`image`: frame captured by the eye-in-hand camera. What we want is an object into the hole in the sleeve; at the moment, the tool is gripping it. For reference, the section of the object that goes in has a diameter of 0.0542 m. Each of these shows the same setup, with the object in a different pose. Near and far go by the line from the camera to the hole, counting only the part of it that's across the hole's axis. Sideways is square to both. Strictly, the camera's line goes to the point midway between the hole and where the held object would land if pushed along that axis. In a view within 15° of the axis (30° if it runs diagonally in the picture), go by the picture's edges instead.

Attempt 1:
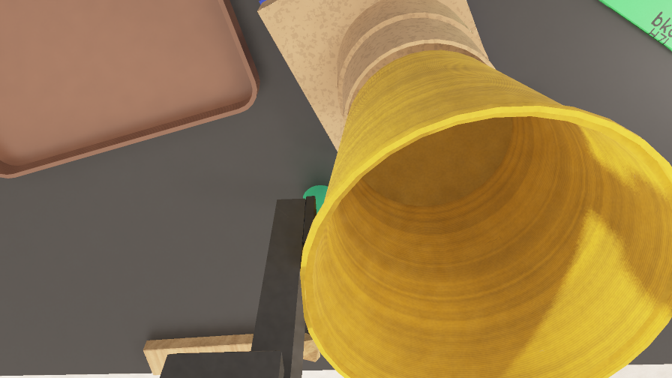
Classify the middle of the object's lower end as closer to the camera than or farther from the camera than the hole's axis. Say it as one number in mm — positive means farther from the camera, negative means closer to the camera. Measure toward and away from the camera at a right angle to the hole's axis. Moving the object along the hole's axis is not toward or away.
-10.1
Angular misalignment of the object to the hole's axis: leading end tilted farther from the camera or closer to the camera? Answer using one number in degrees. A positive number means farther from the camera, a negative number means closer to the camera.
+2.8
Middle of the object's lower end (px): [429, 134]
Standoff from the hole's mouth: 30.7 mm

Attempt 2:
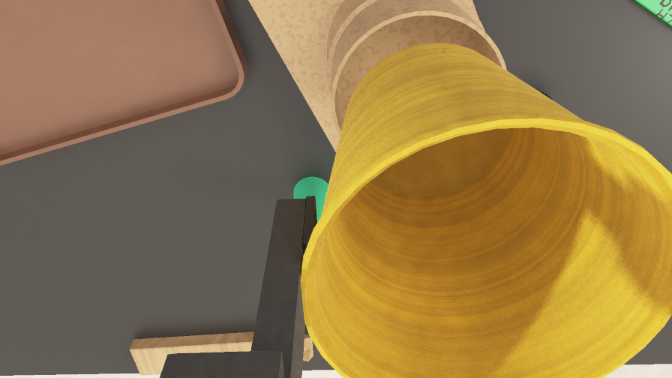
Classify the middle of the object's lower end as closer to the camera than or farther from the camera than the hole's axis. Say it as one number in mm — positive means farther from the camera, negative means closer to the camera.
0.0
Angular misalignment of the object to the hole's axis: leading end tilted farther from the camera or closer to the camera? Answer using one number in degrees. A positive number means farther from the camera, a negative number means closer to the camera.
0.0
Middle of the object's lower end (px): [428, 127]
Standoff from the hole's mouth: 21.3 mm

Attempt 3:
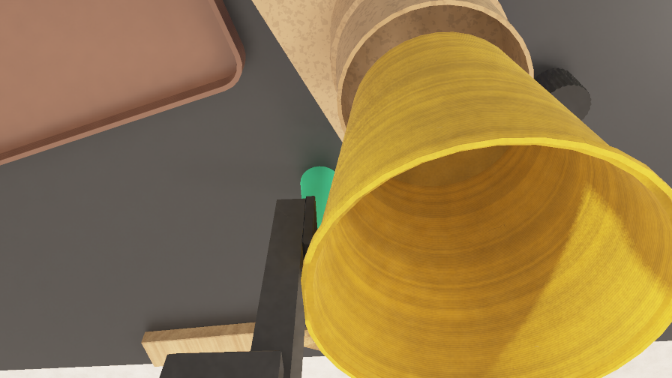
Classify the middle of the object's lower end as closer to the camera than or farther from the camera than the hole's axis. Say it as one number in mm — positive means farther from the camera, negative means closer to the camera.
+2.9
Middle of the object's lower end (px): [437, 116]
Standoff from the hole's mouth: 5.9 mm
